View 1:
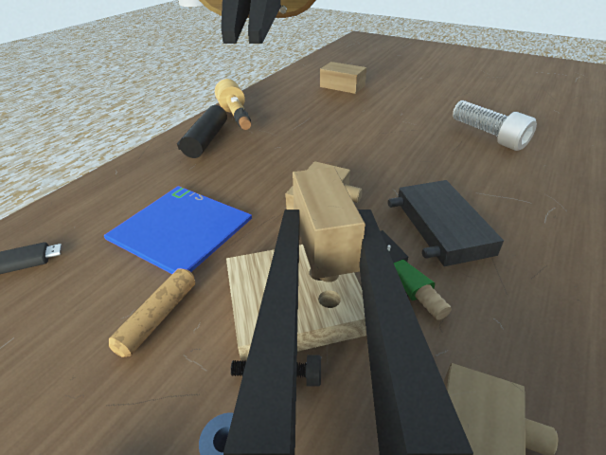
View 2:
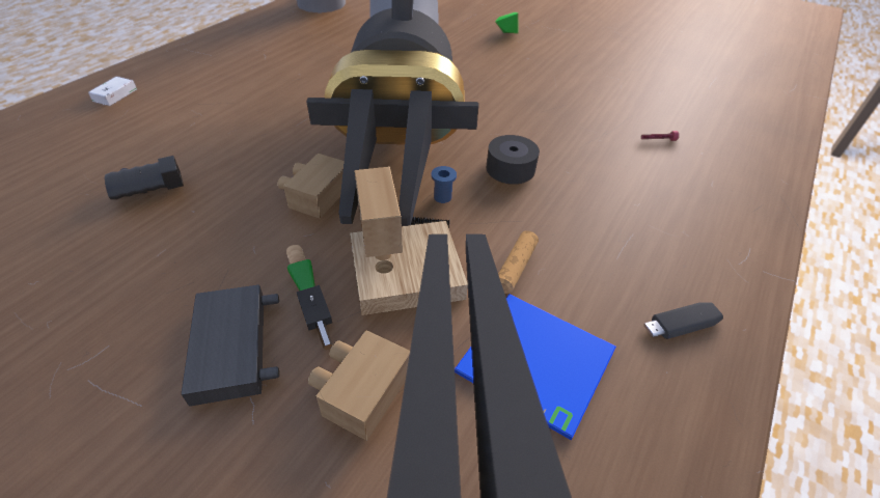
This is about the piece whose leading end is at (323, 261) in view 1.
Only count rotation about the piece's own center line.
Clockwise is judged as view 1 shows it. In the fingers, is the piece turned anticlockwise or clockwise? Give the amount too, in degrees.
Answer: 13° anticlockwise

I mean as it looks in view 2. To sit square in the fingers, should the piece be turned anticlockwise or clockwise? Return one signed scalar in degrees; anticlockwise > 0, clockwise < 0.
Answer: -13

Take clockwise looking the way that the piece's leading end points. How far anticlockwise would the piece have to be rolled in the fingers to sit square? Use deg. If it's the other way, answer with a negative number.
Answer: -13

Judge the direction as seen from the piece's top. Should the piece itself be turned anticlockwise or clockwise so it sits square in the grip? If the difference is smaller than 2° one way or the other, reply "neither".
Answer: Clockwise
